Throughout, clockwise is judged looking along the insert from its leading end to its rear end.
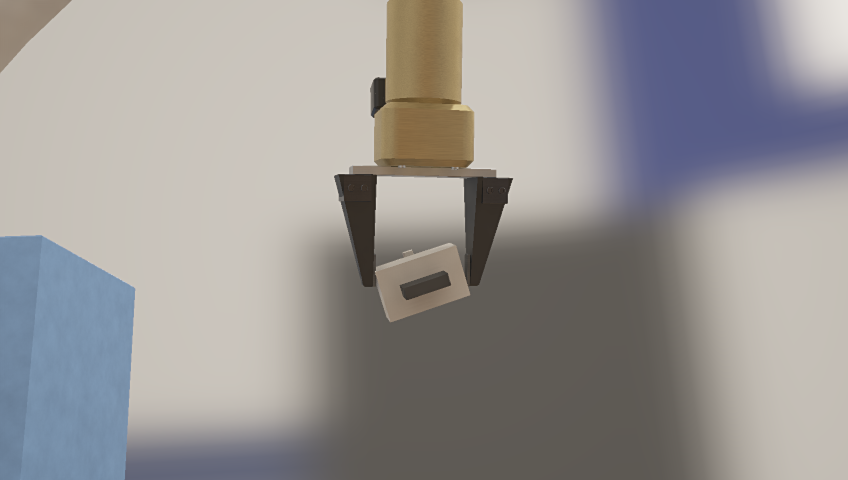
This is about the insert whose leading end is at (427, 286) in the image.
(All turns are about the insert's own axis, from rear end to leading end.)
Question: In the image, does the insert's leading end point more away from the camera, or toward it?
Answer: Toward
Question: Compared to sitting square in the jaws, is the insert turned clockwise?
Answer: No
